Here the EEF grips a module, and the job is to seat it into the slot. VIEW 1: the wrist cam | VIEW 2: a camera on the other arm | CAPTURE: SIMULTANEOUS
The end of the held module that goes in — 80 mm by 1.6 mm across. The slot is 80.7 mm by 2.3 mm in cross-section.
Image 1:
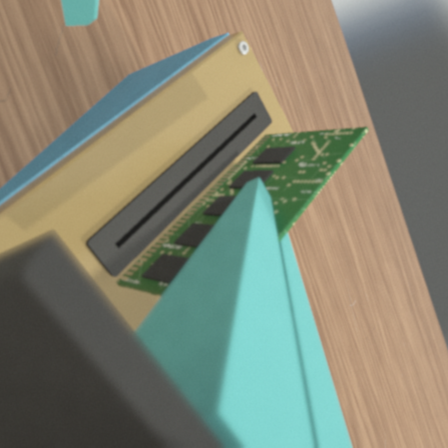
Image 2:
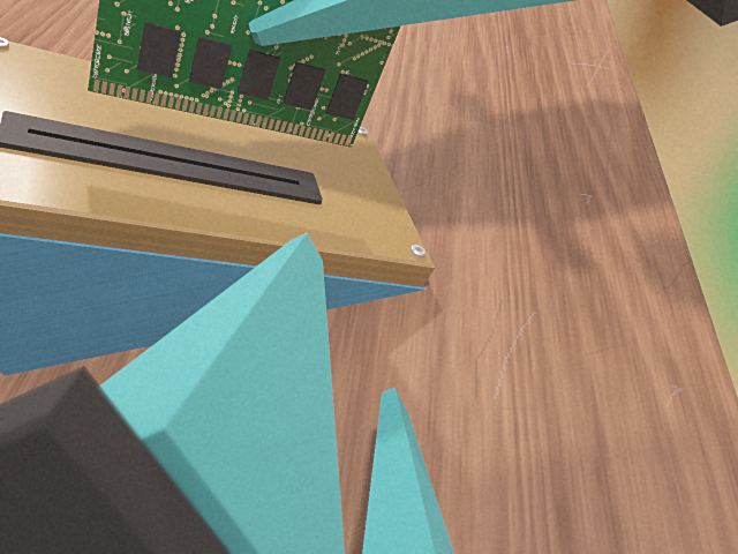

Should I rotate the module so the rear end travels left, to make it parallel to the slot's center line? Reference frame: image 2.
no
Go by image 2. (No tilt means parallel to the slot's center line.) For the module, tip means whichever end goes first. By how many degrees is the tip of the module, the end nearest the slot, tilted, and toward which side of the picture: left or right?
1.7° to the right
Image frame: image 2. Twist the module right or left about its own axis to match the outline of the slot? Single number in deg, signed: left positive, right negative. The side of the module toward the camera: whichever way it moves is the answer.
-1.2
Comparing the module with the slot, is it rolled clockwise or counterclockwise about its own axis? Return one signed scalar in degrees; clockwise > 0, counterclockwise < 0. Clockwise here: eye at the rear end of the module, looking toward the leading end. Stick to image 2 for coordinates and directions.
1.2
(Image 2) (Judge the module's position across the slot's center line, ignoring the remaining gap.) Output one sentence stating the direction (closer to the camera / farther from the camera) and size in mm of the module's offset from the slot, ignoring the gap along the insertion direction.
The module is 5.1 mm farther from the camera.
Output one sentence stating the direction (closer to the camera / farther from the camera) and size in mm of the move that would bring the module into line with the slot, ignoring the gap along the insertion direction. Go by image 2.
Move it 5.1 mm closer to the camera.
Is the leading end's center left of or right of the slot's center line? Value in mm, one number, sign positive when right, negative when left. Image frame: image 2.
12.1
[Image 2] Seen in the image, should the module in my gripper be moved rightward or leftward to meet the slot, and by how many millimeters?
Leftward, 12.1 mm
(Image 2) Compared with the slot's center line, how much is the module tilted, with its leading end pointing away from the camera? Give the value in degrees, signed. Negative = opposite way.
-1.3
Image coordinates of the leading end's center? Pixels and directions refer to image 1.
[201, 199]
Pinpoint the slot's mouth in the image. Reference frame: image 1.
[194, 172]
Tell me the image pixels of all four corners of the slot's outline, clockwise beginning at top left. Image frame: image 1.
[117, 241], [253, 114], [255, 118], [121, 246]
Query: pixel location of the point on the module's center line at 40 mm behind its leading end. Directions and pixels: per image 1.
[290, 203]
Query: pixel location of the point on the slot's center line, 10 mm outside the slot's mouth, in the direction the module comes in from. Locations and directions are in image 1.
[211, 172]
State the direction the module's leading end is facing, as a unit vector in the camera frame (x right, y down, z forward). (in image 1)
[-0.74, 0.02, 0.67]
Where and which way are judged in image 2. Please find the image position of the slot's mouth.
[176, 159]
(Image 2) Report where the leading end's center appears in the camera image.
[230, 120]
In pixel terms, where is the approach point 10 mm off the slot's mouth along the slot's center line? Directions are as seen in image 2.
[183, 131]
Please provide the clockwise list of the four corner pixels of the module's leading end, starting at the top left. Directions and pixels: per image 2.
[94, 90], [345, 144], [346, 146], [94, 92]
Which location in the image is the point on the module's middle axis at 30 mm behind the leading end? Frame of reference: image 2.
[256, 25]
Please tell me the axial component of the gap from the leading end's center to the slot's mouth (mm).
15.7 mm
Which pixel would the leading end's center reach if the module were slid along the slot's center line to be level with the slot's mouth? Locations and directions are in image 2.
[217, 163]
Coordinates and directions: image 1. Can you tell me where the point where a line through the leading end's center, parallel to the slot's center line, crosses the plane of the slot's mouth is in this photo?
[175, 198]
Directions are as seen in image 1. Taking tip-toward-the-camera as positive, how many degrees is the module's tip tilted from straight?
2.1 degrees
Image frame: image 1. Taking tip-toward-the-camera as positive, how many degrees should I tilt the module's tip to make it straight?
-2.1 degrees
